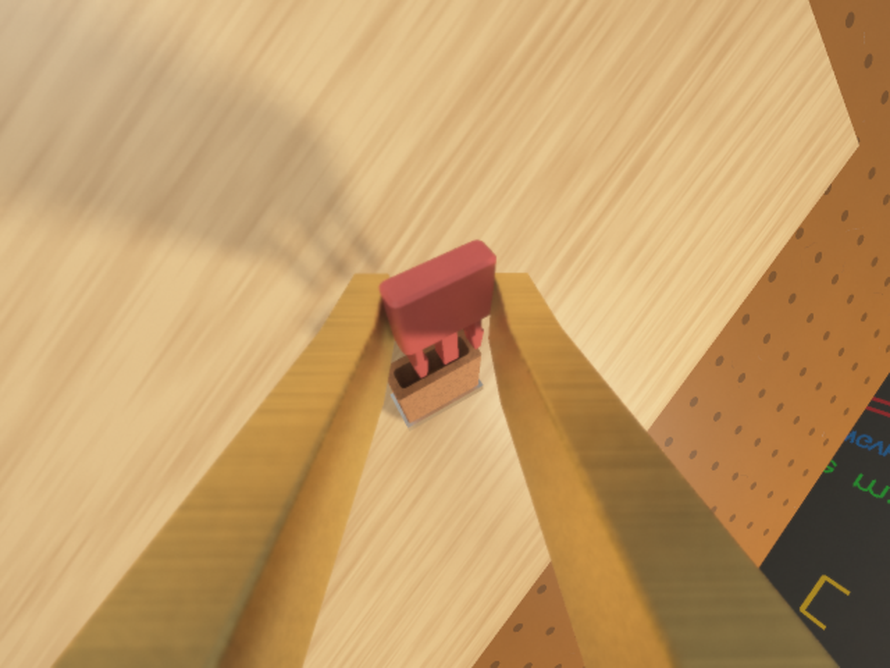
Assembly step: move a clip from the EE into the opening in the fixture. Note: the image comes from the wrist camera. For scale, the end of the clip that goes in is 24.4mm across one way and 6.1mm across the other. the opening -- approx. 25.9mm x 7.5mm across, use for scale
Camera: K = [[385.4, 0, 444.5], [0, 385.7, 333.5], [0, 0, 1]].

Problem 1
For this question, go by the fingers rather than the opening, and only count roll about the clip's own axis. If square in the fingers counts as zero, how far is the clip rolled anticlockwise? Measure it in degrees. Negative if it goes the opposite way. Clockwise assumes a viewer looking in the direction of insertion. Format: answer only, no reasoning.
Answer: 29
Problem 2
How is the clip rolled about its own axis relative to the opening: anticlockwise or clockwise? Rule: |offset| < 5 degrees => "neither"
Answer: neither
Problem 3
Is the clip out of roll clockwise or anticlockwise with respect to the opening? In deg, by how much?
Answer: 0 degrees
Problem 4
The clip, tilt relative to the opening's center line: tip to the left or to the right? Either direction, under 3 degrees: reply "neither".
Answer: neither
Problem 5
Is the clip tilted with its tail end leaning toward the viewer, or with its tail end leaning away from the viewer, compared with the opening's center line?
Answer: away
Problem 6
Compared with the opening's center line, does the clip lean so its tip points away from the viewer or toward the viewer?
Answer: toward
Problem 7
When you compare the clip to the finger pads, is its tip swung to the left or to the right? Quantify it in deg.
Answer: 3 degrees right
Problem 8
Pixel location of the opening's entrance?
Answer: (431, 361)
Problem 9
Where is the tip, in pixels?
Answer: (446, 354)
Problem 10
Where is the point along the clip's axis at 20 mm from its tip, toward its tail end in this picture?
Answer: (443, 318)
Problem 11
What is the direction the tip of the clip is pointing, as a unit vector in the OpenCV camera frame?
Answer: [0.05, 0.54, 0.84]
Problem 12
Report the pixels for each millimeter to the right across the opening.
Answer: 3.0
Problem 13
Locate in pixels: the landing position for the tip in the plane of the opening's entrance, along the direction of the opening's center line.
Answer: (447, 360)
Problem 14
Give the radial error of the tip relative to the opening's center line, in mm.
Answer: 5.1
